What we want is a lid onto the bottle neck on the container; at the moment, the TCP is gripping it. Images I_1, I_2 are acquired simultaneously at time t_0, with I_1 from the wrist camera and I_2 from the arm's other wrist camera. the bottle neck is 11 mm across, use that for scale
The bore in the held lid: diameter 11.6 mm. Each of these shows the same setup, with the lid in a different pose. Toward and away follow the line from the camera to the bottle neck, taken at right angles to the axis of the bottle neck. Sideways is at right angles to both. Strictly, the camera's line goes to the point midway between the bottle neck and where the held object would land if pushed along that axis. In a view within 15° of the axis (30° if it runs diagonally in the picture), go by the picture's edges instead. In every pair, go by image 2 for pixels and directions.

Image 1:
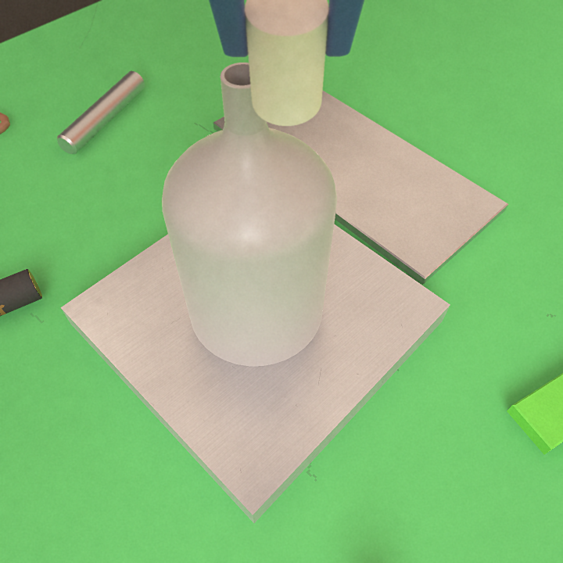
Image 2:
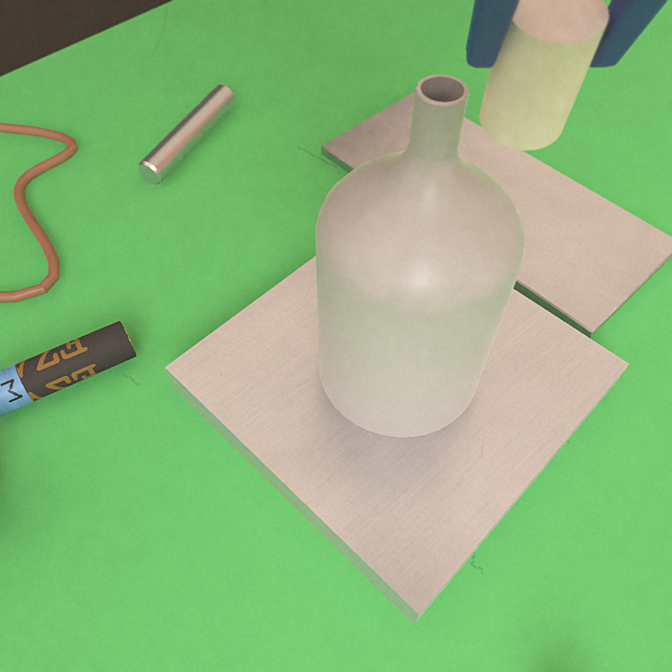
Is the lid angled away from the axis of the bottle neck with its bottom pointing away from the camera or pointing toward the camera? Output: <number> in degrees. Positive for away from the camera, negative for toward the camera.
8.6

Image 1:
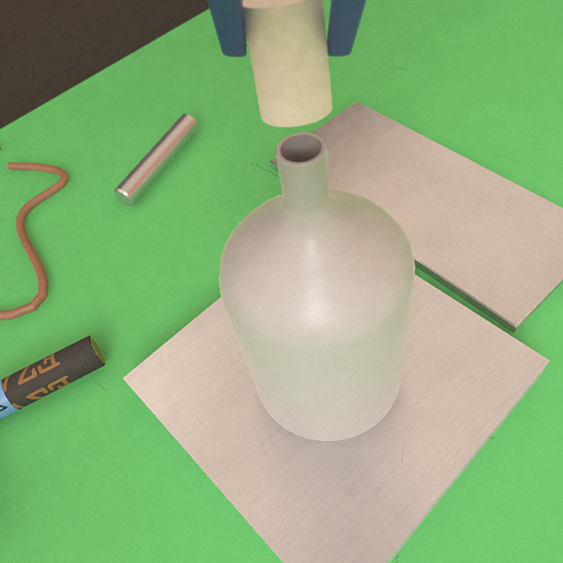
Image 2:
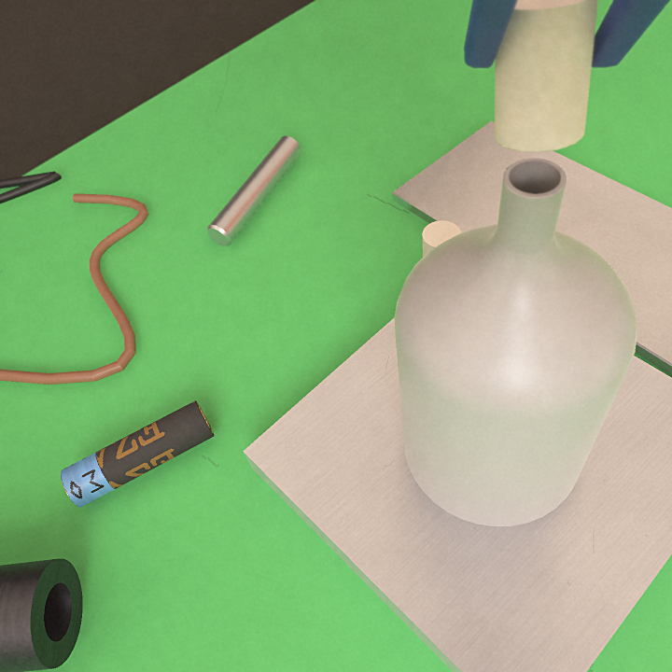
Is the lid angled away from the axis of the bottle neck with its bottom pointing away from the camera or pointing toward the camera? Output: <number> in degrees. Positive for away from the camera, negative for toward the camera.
-13.9
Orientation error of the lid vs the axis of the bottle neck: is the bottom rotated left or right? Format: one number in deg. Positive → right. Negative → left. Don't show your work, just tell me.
5.7

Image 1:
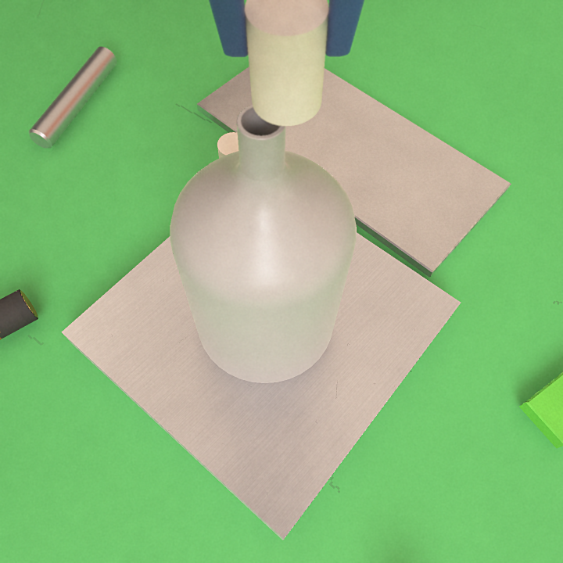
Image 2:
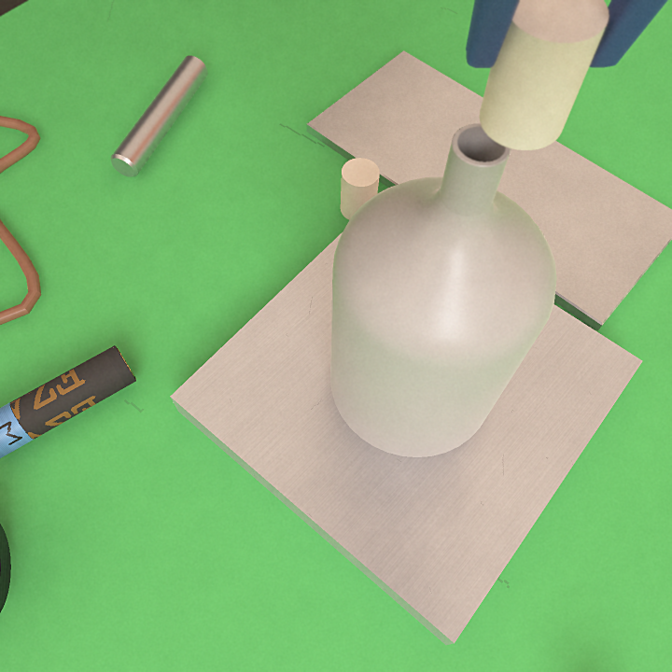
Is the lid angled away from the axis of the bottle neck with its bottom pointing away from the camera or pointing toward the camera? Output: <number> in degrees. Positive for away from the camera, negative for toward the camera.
1.8
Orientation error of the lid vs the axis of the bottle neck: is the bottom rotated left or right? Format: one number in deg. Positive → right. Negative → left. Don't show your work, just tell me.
1.0

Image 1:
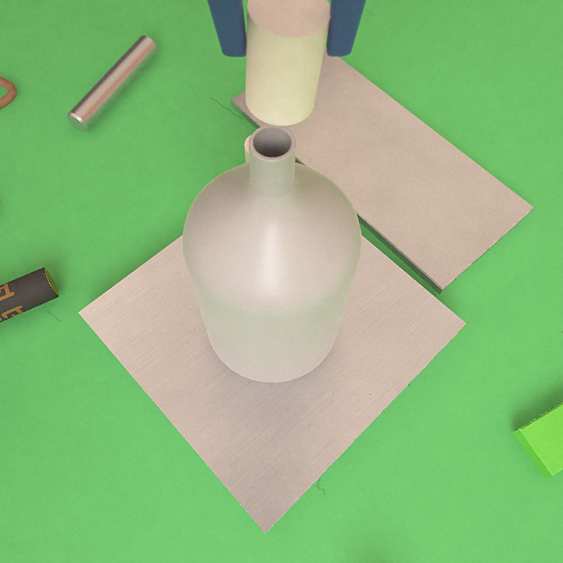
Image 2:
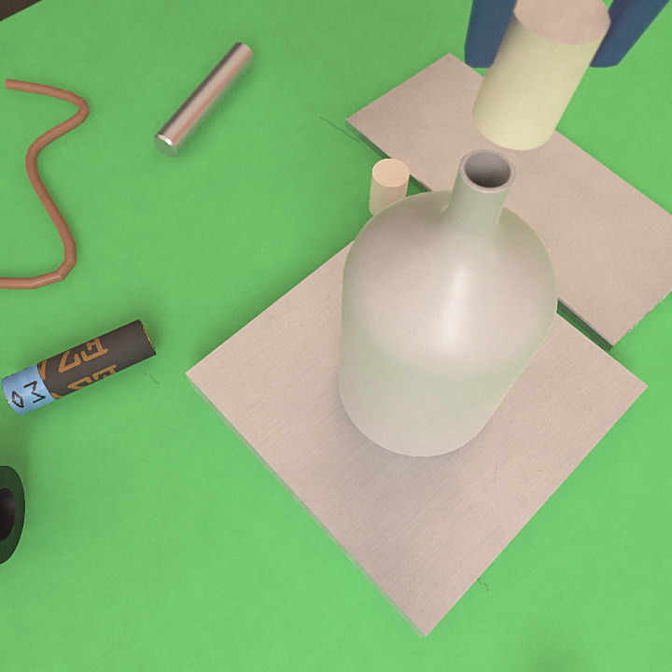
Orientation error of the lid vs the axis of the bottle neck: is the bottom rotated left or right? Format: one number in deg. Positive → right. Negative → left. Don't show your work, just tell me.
-3.6
